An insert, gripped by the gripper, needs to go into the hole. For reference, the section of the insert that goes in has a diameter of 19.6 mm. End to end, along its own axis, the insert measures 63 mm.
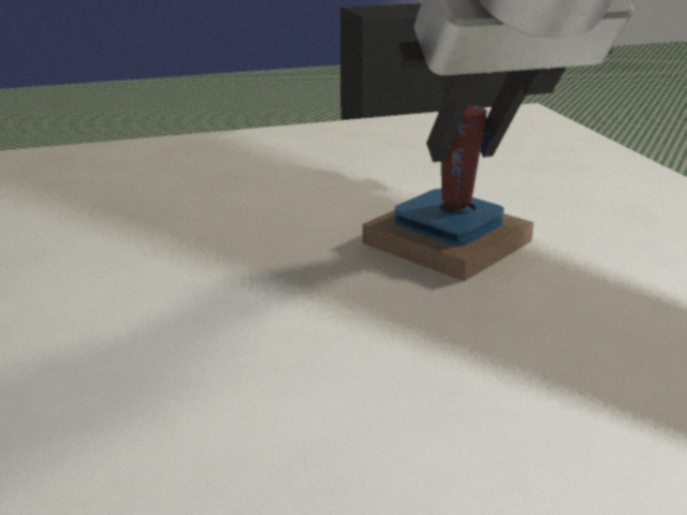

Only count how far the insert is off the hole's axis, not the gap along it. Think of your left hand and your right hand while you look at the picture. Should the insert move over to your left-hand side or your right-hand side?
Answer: It should move over to the right-hand side.

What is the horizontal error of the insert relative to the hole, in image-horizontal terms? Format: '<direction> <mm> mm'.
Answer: left 1 mm
